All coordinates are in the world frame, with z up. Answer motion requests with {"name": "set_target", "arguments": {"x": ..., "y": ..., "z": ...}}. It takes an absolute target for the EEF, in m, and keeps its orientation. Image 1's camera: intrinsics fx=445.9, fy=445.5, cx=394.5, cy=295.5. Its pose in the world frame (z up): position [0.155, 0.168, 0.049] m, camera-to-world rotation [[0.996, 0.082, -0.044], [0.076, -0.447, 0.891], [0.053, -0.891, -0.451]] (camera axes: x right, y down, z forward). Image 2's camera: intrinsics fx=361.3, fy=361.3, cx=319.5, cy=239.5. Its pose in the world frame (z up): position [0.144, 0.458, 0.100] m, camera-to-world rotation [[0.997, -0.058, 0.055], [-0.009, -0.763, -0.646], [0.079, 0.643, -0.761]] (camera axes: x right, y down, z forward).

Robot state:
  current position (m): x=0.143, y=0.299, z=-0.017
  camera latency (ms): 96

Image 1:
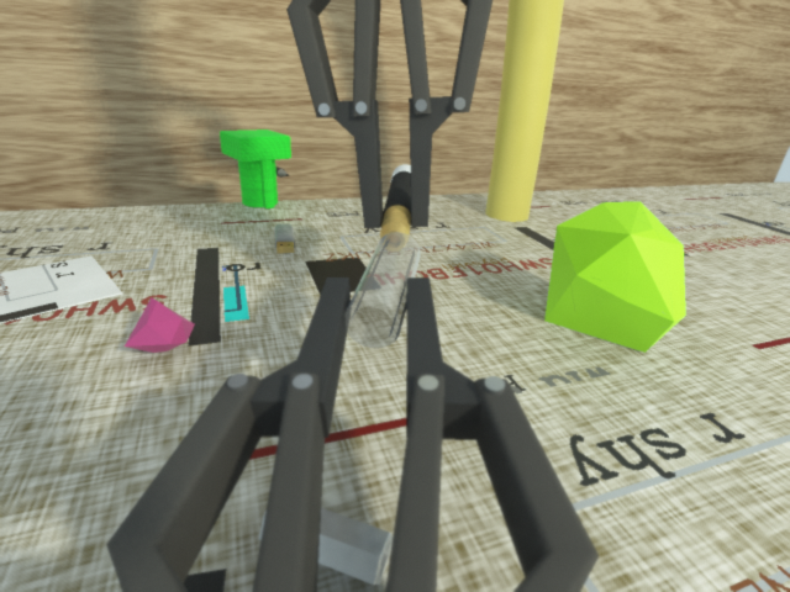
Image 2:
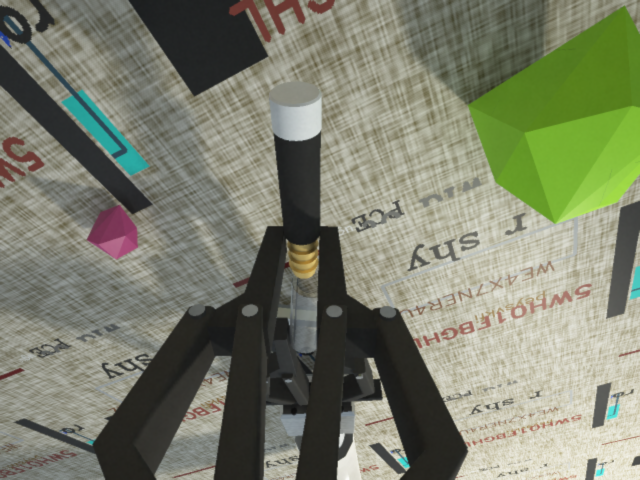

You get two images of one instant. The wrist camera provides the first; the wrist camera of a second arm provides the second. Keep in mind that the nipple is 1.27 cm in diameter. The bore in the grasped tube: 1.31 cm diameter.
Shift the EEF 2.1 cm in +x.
{"name": "set_target", "arguments": {"x": 0.164, "y": 0.299, "z": -0.017}}
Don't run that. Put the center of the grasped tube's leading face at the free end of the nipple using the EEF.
{"name": "set_target", "arguments": {"x": 0.140, "y": 0.308, "z": -0.016}}
